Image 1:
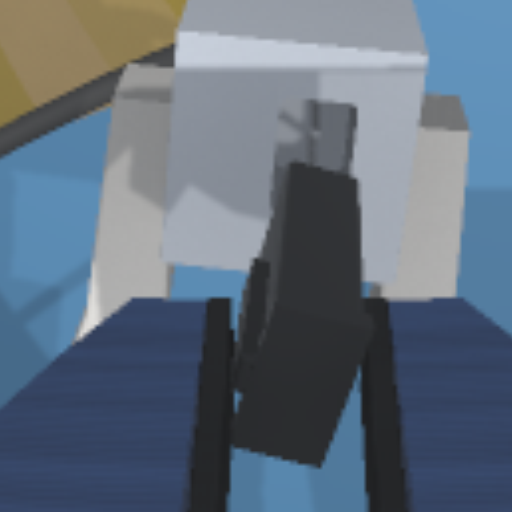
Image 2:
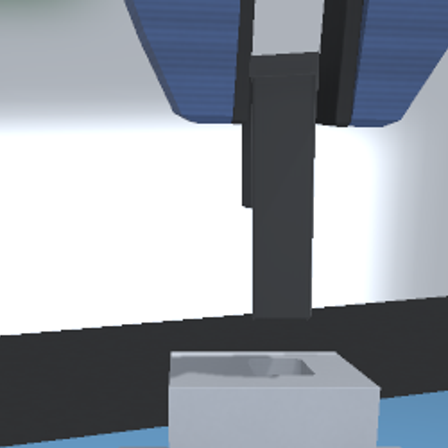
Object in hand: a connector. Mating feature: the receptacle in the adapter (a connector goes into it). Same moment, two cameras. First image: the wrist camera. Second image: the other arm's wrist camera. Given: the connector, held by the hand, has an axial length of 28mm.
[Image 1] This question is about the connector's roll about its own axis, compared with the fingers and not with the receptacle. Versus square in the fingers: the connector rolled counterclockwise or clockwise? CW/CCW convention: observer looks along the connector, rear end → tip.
clockwise

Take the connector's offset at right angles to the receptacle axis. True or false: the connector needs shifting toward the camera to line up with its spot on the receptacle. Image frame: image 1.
True

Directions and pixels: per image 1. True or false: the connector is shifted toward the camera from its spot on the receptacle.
False

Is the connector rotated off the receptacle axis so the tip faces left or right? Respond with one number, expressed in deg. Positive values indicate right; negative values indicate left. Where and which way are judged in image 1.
1

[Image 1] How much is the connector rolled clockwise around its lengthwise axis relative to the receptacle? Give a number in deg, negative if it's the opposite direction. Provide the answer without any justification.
10

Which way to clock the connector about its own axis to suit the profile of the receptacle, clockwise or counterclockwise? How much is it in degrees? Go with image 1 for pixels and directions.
10° counterclockwise

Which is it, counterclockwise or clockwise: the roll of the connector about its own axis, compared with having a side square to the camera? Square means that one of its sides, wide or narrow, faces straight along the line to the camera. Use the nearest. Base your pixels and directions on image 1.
clockwise
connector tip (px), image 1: (307, 221)
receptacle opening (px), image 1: (313, 159)
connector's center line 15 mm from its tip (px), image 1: (303, 302)
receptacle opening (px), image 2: (279, 366)
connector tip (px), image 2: (282, 314)
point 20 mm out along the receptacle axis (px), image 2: (284, 203)
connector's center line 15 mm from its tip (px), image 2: (284, 185)
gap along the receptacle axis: 7.0 mm
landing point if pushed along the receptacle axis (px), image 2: (280, 371)
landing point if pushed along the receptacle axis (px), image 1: (307, 189)
